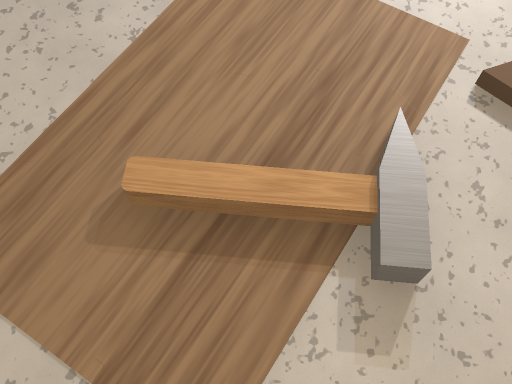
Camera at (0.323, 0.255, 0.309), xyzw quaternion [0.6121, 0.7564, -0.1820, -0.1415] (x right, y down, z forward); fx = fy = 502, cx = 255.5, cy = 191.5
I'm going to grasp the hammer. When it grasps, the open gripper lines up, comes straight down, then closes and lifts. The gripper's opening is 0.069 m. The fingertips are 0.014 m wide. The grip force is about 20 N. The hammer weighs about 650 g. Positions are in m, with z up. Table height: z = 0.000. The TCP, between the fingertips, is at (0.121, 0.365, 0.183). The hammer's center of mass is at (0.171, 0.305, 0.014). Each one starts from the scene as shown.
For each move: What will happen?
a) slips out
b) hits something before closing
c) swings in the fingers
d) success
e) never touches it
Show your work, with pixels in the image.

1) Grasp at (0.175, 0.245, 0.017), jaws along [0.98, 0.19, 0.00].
Open fingertips: (293, 241) and (292, 146)
Their height above the table: 0.017 m
Way in: clear.
The fingers overlap it by 0.005 m from their tips.
Width at the pads: 0.026 m
Once gripped, the pads press on it head-on.
Weight: about 650 g
Center of mass: (384, 204), 0.060 m horizontally from the middle of where it's gripped
That's more twist than the pads can resist.
Answer: c

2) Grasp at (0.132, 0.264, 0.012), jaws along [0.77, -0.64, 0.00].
Open fingertips: (291, 172) and (366, 119)
Their height above the table: 0.012 m
Way in: a finger hits the hammer at (297, 174).
Answer: b
